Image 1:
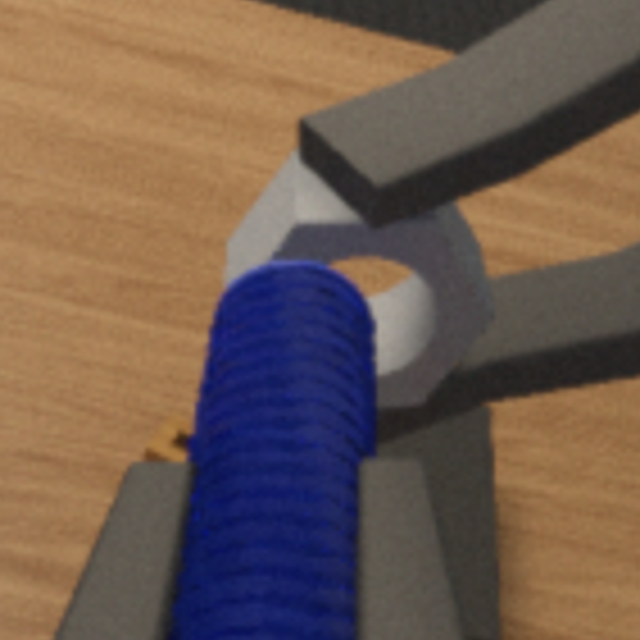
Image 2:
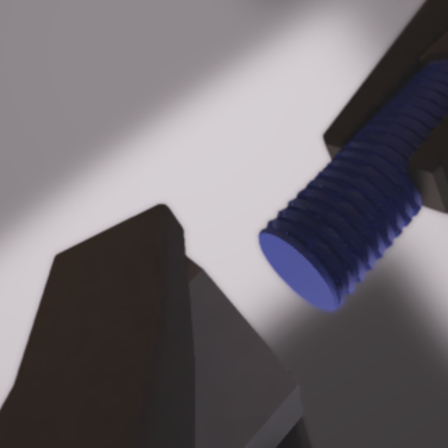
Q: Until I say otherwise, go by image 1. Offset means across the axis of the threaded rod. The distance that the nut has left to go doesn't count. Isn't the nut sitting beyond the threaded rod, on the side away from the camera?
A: Yes

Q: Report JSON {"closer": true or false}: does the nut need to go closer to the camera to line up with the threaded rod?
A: {"closer": true}

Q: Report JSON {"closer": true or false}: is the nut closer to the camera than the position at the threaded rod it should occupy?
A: {"closer": false}

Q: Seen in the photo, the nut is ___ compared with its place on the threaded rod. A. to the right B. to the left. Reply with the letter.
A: A

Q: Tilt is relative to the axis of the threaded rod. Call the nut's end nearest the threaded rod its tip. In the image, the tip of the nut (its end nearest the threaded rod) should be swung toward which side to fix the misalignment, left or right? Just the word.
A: left

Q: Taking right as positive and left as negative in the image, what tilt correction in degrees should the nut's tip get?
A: -4°

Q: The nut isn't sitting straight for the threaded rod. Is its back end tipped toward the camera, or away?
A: Toward

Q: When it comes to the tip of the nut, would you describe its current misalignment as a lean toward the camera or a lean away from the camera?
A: Away

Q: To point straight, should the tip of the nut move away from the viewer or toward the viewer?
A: toward
